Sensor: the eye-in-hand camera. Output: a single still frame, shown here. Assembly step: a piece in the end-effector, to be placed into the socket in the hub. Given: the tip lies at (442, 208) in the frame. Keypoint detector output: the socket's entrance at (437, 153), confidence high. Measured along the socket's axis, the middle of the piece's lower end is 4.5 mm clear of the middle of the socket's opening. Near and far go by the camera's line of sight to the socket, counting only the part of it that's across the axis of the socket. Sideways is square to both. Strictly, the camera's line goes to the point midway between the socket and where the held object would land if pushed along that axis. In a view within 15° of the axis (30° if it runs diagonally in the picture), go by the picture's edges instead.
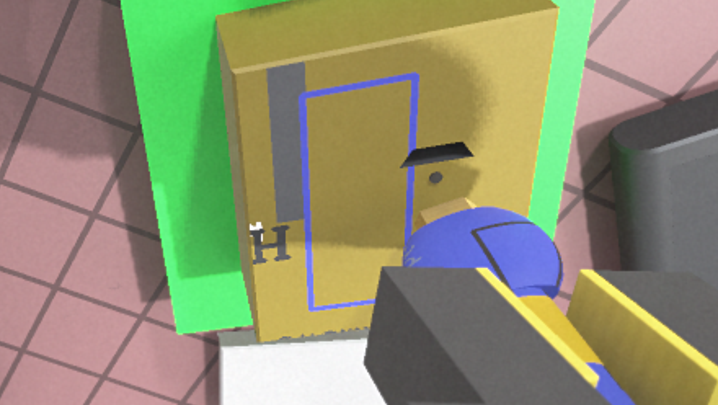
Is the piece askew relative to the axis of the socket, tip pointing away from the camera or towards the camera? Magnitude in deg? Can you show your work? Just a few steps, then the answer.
Tip at (442, 208)
10 mm back along its center line: (466, 245)
If it were straight, that would be at (463, 244)
The difference has a component of 2.8 px away from the camera
At about 5.01 px/mm, that's 2.8 / 5.01 = 0.6 mm
Its rear end leans asin(0.6 / 10) = 3° that way, so its tip points towards the camera
Answer: towards, 3°

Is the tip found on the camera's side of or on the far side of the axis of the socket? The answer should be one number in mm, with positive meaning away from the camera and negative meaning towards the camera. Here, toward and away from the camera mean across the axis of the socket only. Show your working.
Tip at (442, 208), socket at (437, 153)
Gap along the axis ≈ 4.5 mm
Pushed straight in, it lands at (433, 193)
Its miss has a component of 33.2 px away from the camera
Scale that way ≈ 4.92 px/mm
Offset = 33.2 / 4.92 = 6.7 mm
Answer: 6.7

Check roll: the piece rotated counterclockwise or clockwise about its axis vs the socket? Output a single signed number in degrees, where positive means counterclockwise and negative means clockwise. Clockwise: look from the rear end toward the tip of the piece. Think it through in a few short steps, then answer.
Across its tip, its midline runs from (414, 217) to (469, 198)
Matched to the socket, that would run from (414, 213) to (469, 203)
So it's rolled about 13° counterclockwise
Answer: 13

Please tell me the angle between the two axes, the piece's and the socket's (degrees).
3°
